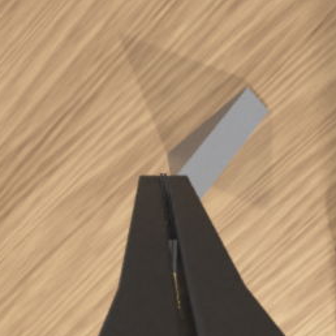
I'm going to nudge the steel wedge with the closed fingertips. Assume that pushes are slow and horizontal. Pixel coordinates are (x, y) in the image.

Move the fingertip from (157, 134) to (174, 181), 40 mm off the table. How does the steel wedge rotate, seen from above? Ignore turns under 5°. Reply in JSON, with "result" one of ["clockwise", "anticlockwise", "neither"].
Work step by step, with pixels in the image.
In the image, it goes mostly down.
The center of mass is at (208, 149). Projected to the push's height, it's at (213, 163).
The push's line passes left of the center of mass.
Pushing down, left of the center of mass, turns it counterclockwise.
Answer: {"result": "anticlockwise"}
